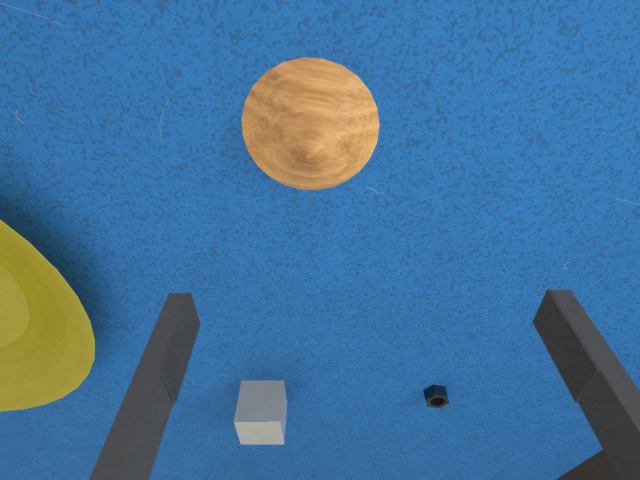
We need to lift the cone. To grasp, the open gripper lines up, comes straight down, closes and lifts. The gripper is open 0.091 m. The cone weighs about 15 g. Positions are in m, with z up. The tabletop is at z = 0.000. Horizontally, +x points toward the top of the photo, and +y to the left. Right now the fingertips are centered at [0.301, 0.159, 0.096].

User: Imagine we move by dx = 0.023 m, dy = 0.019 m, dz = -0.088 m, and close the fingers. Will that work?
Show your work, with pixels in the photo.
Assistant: Open fingertips: [192, 109] and [417, 105]
Their height above the table: 0.009 m
Way in: clear.
The fingers overlap it by 0.012 m from their tips.
They meet a corner or a slope.
That's too steep for friction to hold.
Answer: No.

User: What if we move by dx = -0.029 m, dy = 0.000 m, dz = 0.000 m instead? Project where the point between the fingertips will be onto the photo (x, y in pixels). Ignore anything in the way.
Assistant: [359, 372]

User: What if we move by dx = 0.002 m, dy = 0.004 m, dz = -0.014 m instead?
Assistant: [348, 268]

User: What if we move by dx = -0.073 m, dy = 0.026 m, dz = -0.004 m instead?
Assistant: [284, 429]

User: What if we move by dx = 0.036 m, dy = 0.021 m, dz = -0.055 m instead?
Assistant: [295, 100]
